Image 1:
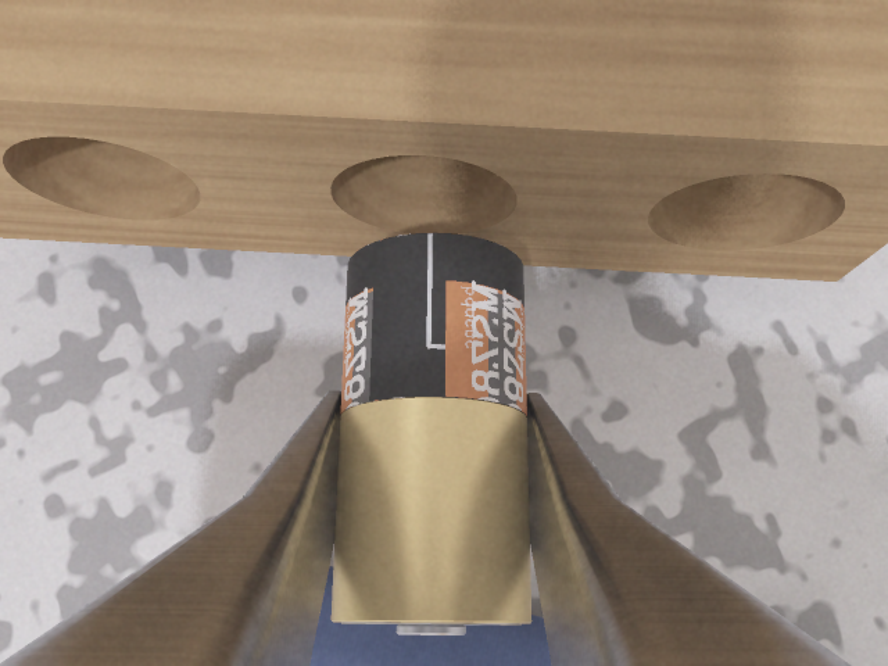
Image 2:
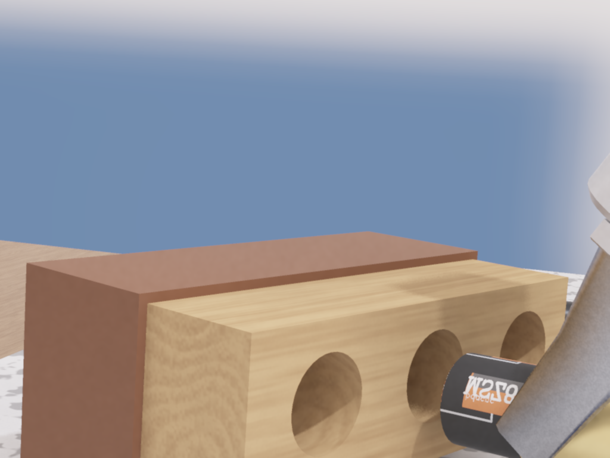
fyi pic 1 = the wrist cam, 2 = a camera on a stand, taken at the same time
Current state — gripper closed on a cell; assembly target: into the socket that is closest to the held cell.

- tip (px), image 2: (464, 398)
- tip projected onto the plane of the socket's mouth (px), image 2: (439, 391)
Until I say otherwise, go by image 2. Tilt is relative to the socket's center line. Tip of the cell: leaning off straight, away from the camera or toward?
Toward
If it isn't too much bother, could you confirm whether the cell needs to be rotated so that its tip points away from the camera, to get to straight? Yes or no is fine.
Yes
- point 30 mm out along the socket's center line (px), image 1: (411, 401)
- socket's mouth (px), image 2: (435, 376)
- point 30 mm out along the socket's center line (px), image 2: (527, 401)
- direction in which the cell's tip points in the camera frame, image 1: [0.01, -0.95, 0.32]
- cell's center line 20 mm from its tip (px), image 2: (528, 412)
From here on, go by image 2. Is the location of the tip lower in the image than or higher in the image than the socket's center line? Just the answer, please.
lower
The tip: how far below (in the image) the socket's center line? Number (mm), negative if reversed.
3.8
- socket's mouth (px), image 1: (423, 199)
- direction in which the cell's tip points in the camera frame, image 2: [-0.76, -0.09, 0.64]
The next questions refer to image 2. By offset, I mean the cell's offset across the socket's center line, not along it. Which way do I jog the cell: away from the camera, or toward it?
toward
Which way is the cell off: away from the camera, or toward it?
away
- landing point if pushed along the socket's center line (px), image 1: (438, 213)
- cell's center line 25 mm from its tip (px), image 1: (433, 434)
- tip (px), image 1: (435, 268)
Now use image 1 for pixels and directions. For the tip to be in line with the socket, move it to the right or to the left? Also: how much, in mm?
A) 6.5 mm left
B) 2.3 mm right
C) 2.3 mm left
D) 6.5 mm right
C
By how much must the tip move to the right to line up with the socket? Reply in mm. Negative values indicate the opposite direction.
-2.3
